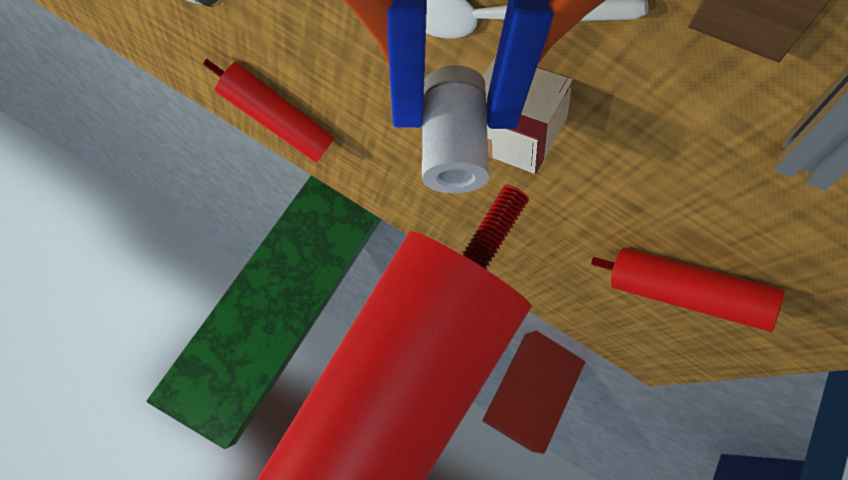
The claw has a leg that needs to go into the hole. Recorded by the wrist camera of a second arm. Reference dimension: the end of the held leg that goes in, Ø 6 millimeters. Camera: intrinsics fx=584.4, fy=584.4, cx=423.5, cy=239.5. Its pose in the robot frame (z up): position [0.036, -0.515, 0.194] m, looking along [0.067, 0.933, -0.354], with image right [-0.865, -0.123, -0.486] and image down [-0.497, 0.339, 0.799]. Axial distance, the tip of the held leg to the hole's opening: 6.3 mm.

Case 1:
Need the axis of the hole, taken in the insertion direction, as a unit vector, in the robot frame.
[0.48, 0.03, -0.88]
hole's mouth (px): (455, 178)
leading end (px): (516, 192)
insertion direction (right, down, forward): [0.01, -0.93, 0.37]
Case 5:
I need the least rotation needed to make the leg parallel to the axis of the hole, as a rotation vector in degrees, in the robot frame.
[15, -30, 7]
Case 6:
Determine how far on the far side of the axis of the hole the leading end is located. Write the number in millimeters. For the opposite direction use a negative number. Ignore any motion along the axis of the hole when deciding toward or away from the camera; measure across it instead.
-5.1
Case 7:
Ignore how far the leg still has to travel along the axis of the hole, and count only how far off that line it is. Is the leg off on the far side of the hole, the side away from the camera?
No
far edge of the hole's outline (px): (456, 186)
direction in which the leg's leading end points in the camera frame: [0.53, -0.84, 0.11]
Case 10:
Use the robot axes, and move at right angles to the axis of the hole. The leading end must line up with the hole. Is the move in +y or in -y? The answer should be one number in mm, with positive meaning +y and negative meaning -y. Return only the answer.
7.8
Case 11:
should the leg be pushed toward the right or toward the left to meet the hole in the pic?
toward the left
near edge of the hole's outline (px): (454, 170)
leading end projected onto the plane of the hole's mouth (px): (515, 163)
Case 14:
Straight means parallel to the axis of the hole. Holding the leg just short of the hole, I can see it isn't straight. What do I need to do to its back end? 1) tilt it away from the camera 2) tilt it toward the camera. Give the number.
2
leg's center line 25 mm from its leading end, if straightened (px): (524, 317)
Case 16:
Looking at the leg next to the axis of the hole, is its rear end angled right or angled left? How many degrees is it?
33.0° left
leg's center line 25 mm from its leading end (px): (449, 301)
